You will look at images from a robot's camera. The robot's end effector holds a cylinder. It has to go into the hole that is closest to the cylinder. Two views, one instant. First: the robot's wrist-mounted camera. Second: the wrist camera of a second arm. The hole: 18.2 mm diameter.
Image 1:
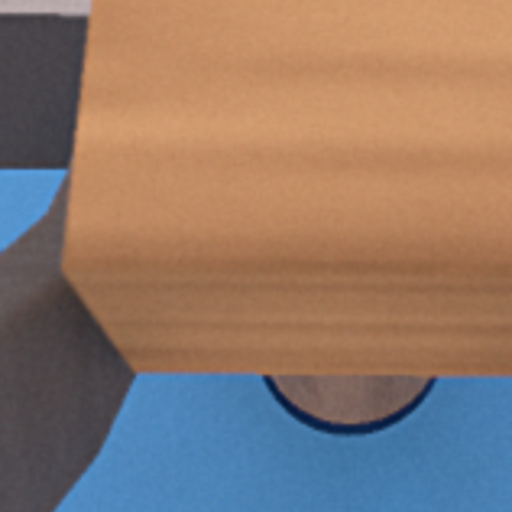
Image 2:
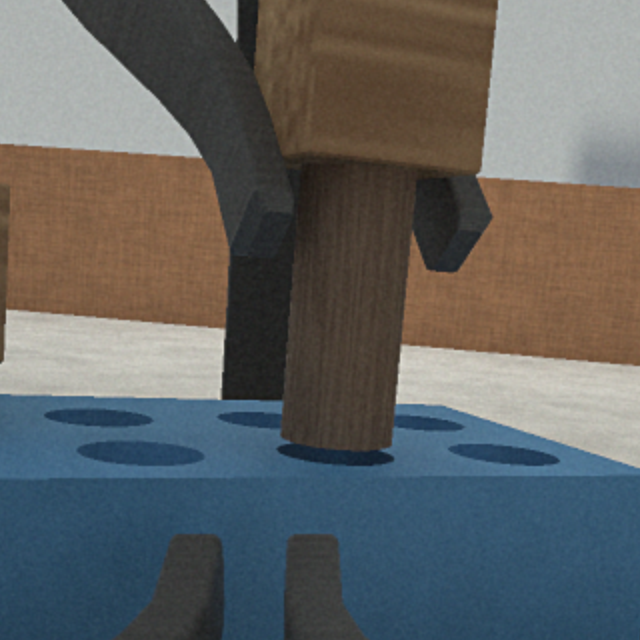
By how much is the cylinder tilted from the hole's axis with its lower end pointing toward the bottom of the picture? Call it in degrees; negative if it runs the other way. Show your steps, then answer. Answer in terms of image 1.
Lower end at [351, 330]
50 mm back along its center line: [324, 148]
If it were straight, that would be at [324, 148]
The difference has a component of 0.5 px toward the top of the picture
At about 14.32 px/mm, that's 0.5 / 14.32 = 0.0 mm
Its back end leans asin(0.0 / 50) = 0° that way
Answer: 0
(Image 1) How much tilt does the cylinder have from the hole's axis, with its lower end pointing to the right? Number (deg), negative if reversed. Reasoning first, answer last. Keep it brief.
Lower end at [351, 330]
50 mm back along its center line: [324, 148]
If it were straight, that would be at [324, 148]
The difference has a component of 0.2 px to the left
At about 14.99 px/mm, that's 0.2 / 14.99 = 0.0 mm
Its back end leans asin(0.0 / 50) = 0° that way
Answer: 0
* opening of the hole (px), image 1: [350, 337]
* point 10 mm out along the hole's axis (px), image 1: [346, 310]
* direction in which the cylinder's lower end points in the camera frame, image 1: [0.00, 0.46, 0.89]
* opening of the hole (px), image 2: [335, 453]
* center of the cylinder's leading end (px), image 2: [336, 439]
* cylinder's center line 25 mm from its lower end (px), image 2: [350, 275]
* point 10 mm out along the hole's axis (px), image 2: [340, 389]
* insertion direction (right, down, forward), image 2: [-0.08, 0.99, 0.15]
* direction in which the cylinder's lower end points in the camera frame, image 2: [-0.08, 0.99, 0.15]
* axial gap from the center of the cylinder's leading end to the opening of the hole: 2.2 mm
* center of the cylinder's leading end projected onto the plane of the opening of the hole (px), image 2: [334, 453]
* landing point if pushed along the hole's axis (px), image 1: [352, 335]
